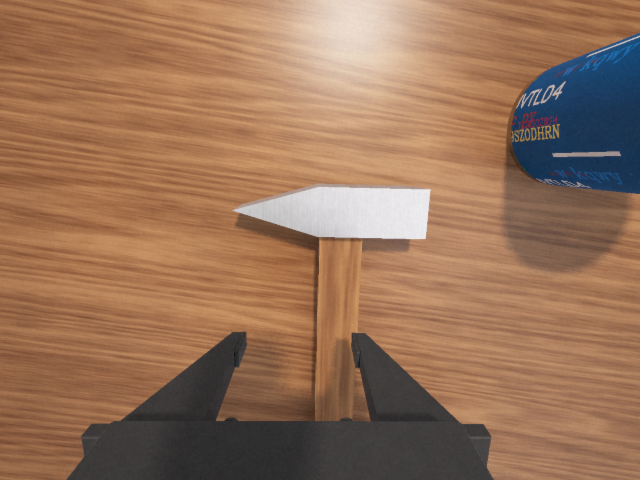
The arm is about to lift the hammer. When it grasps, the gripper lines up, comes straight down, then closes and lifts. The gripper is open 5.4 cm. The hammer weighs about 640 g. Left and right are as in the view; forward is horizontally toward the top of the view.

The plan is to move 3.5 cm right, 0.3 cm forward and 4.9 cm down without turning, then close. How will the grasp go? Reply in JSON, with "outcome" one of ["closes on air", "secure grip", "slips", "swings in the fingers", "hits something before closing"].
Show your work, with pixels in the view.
Open fingertips: (314, 296) and (395, 297)
Their height above the table: 1.5 cm
Way in: clear.
The fingers overlap it by 0.7 cm from their tips.
Width at the pads: 2.7 cm
Once gripped, the pads press on it about 10° from head-on.
Weight: about 640 g
Center of mass: (346, 224), 4.9 cm horizontally from the middle of where it's gripped
That's more twist than the pads can resist.
Answer: {"outcome": "swings in the fingers"}
